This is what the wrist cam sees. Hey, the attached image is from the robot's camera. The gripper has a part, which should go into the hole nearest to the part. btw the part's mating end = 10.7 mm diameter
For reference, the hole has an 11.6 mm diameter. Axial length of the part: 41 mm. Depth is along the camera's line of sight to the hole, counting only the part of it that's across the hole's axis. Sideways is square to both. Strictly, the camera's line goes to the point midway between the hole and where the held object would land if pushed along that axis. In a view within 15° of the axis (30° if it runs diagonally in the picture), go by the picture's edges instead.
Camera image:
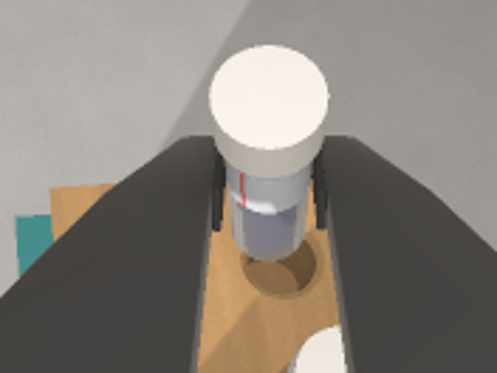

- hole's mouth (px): x=282, y=259
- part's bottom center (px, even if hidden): x=268, y=228
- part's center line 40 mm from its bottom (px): x=269, y=99
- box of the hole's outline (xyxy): [247, 227, 317, 292]
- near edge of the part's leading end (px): x=255, y=257
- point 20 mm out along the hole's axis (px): x=304, y=217
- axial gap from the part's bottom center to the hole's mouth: 18.2 mm
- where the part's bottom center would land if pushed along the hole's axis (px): x=252, y=266
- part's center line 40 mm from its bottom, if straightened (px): x=321, y=103
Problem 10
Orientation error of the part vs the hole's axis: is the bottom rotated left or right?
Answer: right
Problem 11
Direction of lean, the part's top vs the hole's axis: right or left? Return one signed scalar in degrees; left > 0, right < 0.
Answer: 8
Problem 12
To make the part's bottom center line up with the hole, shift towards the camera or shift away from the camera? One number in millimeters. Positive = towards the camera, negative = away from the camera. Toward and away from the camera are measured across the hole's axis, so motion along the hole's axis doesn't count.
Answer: -3.4
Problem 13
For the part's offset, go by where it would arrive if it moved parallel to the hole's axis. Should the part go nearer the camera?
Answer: No
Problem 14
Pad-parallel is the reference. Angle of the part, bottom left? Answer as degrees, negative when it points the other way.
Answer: 0
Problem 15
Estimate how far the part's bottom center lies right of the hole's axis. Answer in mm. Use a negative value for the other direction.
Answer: -4.0
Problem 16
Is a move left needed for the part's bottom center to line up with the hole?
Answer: no
